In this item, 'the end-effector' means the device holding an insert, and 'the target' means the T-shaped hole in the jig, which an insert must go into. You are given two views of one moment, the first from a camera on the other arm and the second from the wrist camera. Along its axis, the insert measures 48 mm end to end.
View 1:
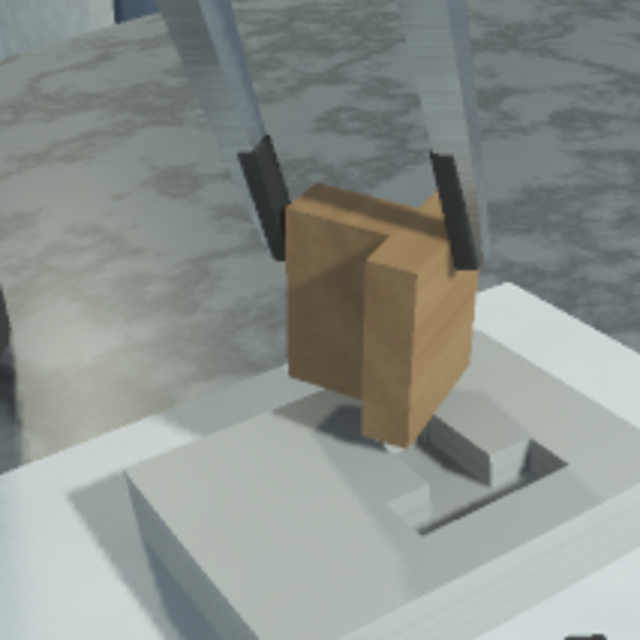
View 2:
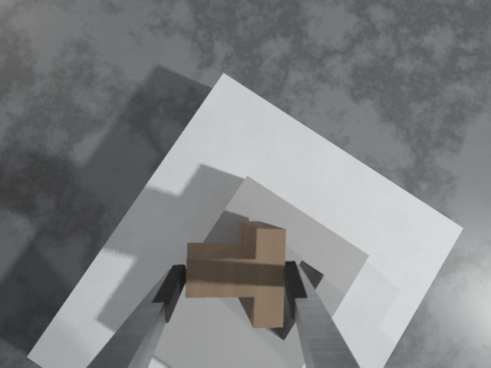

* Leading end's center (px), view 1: (369, 382)
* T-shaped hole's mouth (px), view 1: (445, 457)
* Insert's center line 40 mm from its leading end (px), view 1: (374, 245)
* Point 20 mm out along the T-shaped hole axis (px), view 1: (440, 385)
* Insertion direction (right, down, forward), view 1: [0.02, 0.85, 0.52]
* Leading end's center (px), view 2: (223, 257)
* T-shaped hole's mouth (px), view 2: (272, 286)
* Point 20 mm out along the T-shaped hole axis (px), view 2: (277, 295)
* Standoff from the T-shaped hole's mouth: 0.0061 m
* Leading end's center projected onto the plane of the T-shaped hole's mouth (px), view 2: (224, 255)
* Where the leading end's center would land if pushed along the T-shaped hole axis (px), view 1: (371, 403)
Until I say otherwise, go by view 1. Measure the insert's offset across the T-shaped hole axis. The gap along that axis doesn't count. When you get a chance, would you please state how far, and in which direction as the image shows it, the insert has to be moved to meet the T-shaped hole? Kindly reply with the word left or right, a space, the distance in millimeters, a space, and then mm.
right 17.0 mm
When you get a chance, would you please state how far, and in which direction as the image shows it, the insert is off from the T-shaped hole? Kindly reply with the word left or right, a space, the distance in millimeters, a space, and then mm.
left 17.0 mm
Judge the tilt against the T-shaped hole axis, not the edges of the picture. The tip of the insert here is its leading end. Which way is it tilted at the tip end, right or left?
left
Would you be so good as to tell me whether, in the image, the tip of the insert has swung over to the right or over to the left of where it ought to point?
It has swung 6° over to the left.
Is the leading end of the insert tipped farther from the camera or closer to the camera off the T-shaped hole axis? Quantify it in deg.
Farther, 6 deg
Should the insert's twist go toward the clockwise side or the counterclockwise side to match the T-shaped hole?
clockwise
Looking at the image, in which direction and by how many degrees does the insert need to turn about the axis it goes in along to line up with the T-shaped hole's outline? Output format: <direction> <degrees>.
clockwise 31
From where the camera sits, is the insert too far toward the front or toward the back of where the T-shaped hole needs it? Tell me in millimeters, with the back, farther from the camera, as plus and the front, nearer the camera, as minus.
+26.8 mm
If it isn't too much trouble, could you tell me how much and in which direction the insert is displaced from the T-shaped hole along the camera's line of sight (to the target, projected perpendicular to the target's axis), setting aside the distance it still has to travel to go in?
26.8 mm away from the camera
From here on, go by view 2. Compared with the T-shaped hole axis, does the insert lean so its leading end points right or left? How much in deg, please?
Left, 8 deg
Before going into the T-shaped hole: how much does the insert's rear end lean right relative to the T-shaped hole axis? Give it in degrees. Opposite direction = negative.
8
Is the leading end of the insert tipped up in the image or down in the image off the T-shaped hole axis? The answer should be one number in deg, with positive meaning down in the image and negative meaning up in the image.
-3
